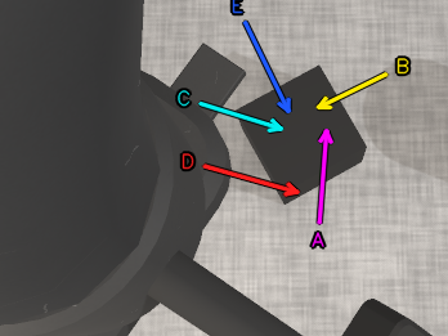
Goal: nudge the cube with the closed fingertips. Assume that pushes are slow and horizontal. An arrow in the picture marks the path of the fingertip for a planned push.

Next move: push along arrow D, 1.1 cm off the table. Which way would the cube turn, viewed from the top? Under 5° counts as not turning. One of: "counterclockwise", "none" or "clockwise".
counterclockwise
